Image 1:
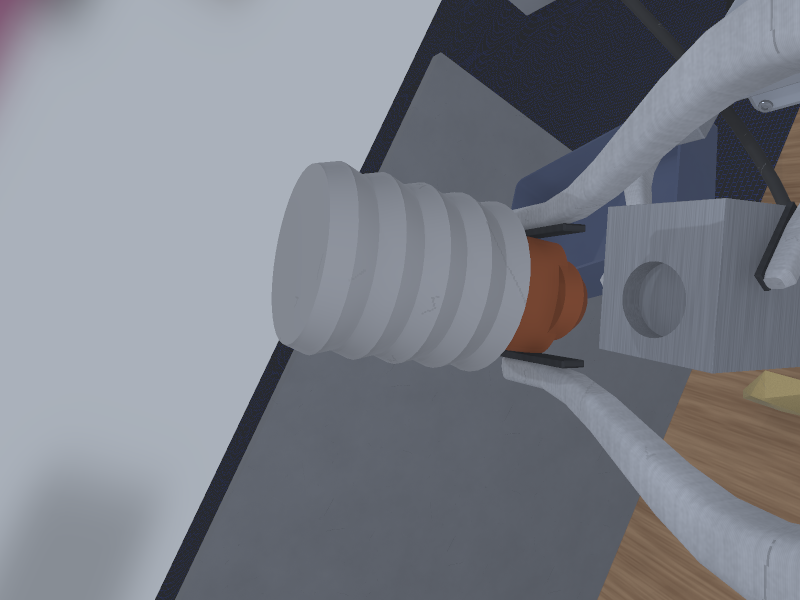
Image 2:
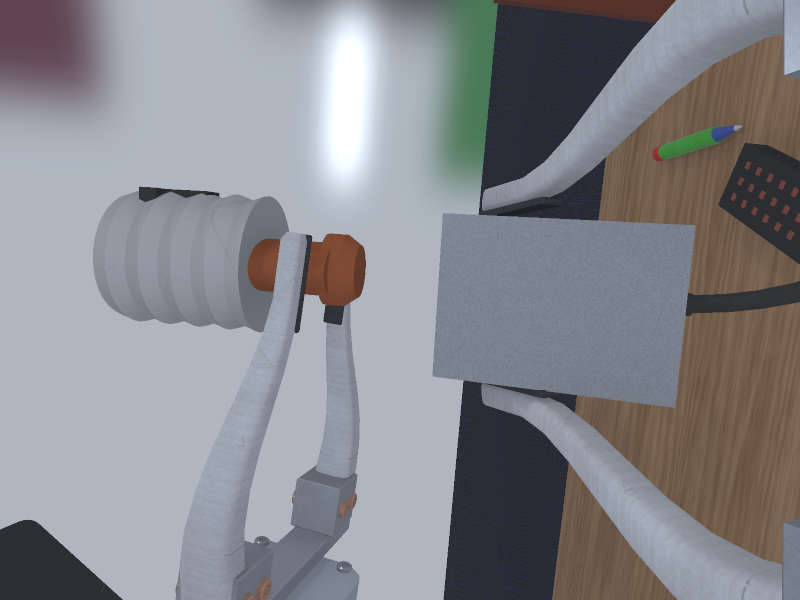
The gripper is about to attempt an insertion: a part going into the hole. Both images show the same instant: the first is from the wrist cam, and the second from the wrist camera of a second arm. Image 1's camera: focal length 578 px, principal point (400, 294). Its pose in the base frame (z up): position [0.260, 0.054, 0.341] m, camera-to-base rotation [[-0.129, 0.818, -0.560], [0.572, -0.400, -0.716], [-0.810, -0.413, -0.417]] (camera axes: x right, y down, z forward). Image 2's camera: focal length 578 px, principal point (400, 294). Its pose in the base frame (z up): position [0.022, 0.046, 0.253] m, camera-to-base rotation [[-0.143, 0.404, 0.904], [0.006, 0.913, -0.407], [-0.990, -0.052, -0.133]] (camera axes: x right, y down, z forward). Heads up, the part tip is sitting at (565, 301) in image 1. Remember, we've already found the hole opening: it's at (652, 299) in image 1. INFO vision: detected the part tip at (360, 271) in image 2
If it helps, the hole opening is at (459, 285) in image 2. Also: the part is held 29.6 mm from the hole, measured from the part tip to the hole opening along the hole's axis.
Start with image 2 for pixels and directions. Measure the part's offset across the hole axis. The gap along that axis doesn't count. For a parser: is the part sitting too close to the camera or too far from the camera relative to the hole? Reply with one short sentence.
It is too far from the camera.
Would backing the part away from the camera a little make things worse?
Yes
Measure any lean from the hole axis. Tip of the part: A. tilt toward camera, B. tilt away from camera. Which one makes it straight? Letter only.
A
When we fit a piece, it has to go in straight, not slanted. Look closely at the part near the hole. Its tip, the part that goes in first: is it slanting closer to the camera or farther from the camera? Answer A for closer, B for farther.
B
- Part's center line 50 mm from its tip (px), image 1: (392, 270)
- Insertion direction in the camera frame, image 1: [0.90, 0.01, 0.44]
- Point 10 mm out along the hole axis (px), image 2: (424, 282)
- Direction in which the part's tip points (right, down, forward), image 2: [0.99, 0.08, -0.15]
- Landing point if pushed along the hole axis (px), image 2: (460, 279)
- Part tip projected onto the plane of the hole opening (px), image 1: (647, 302)
